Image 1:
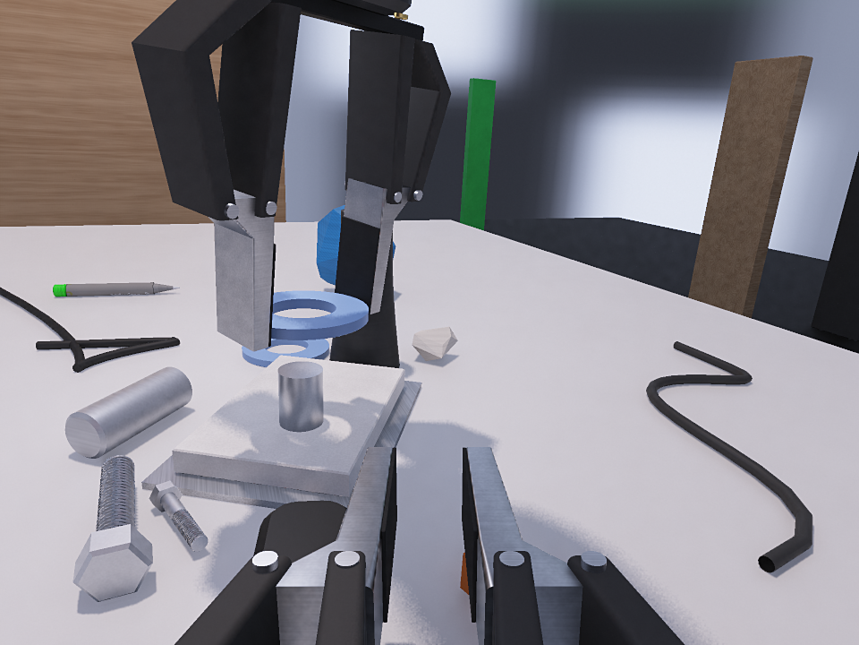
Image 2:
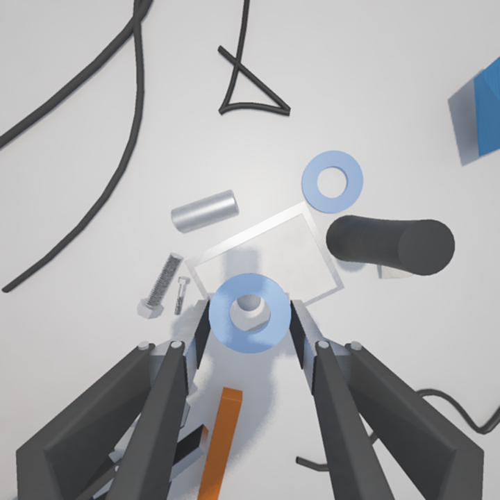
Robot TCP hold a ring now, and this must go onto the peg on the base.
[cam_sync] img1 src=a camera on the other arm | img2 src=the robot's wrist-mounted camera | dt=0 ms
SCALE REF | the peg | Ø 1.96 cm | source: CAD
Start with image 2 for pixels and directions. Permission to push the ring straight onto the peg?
Yes. It's lined up and straight, so slide it straight on.

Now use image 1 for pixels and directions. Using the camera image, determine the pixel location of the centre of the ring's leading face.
(302, 318)

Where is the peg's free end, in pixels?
(300, 369)

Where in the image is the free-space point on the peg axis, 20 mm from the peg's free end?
(299, 326)

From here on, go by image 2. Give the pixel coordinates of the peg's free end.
(249, 299)

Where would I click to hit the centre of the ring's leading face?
(249, 312)

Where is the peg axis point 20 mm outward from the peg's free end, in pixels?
(248, 308)

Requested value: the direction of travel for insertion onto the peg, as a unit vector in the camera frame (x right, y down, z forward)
[0.00, -0.10, 0.99]

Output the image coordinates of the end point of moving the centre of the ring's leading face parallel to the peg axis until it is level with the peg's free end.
(249, 301)

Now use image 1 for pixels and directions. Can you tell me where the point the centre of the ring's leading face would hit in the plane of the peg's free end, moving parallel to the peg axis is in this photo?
(303, 369)
